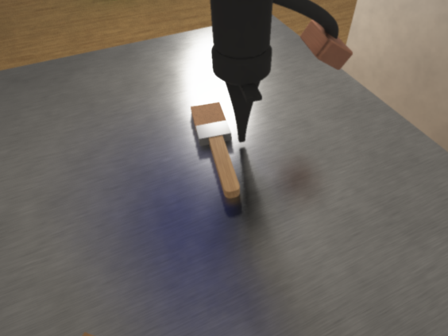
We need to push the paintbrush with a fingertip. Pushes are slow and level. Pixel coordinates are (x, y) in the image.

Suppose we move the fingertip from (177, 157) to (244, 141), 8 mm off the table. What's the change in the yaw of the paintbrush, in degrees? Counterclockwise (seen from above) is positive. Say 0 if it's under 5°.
35
